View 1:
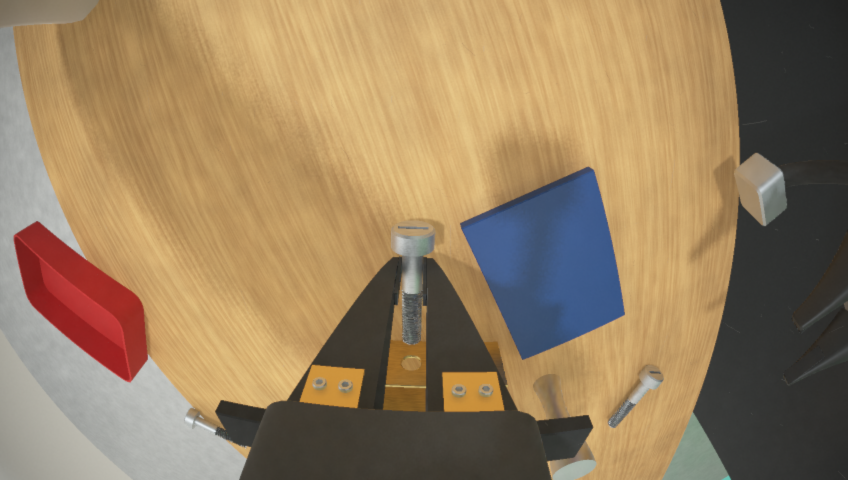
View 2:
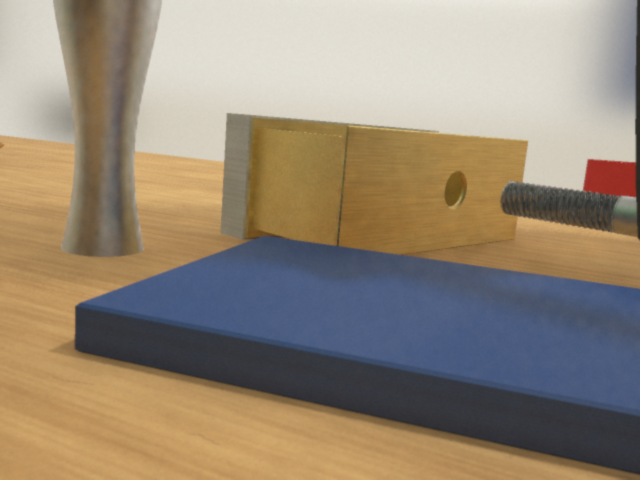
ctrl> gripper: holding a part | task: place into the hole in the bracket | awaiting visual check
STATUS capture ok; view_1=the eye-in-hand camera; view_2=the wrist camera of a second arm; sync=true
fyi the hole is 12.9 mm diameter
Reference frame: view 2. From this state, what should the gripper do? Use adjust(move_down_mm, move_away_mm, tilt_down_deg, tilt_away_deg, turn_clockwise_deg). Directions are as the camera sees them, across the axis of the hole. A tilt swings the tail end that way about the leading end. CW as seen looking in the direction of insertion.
adjust(0.2, 0.0, 0, 0, 0)
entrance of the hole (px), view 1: [411, 362]
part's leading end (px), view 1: [411, 338]
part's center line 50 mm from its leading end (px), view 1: [412, 269]
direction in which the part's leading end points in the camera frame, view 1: [-0.03, 0.90, 0.43]
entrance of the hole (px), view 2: [455, 190]
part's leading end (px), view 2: [508, 197]
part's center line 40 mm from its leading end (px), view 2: [627, 216]
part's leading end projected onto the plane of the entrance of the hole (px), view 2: [456, 189]
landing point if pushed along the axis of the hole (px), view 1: [411, 362]
